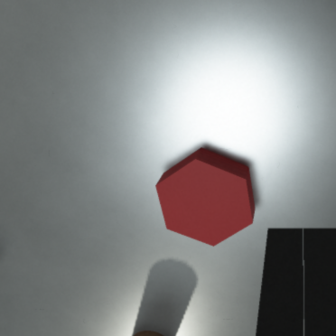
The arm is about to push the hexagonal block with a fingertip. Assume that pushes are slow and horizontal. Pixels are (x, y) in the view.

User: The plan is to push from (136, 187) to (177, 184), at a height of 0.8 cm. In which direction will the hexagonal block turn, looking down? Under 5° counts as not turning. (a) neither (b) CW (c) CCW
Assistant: b
